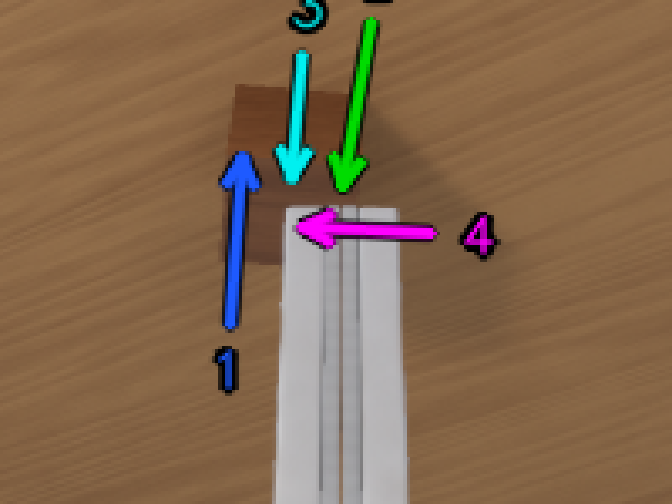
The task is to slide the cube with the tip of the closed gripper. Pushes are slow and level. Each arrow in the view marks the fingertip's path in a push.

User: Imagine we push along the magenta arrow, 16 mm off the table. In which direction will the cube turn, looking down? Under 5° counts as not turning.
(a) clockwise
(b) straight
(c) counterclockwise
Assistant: a

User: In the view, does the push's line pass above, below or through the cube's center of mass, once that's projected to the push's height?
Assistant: Below it

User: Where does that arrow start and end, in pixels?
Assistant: From (430, 233) to (303, 227)
